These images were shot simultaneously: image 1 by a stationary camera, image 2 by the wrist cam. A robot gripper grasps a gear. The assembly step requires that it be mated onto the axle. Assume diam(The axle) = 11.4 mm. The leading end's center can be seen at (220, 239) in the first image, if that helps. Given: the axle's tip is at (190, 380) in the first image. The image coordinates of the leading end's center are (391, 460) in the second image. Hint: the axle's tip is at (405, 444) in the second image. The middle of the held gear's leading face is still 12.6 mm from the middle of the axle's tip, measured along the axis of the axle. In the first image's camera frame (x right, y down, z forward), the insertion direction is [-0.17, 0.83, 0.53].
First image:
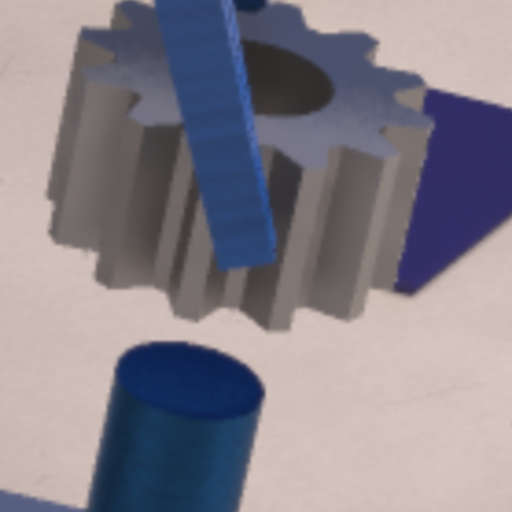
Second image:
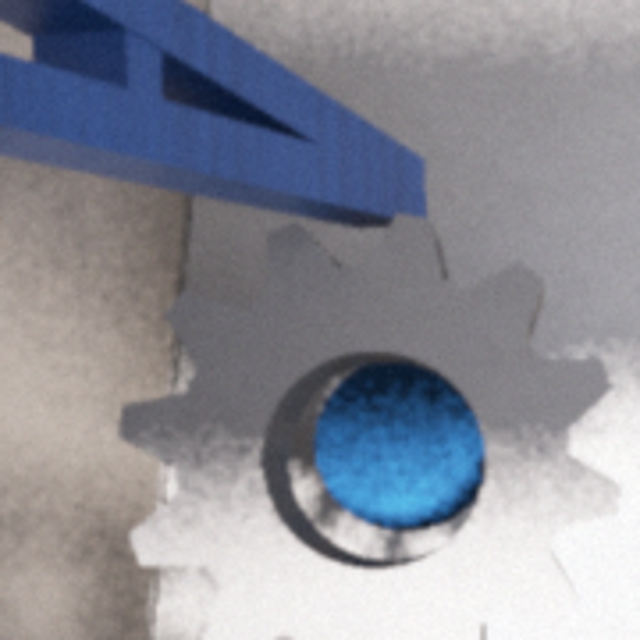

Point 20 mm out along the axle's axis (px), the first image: (241, 143)
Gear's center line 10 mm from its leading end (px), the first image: (246, 118)
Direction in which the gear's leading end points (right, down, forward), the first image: [-0.17, 0.83, 0.53]
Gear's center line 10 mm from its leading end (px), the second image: (379, 461)
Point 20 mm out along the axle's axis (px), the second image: (384, 442)
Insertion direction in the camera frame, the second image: [-0.15, -0.03, 0.99]
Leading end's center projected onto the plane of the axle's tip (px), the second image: (403, 460)
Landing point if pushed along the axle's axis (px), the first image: (188, 386)
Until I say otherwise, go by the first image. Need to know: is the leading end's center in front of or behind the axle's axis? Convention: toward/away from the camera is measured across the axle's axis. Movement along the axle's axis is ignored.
In front
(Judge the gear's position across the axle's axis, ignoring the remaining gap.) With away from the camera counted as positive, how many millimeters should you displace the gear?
1 mm
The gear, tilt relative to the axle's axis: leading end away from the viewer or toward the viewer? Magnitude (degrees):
0 deg
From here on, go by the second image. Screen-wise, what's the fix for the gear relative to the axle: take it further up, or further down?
Take it further up on the screen.
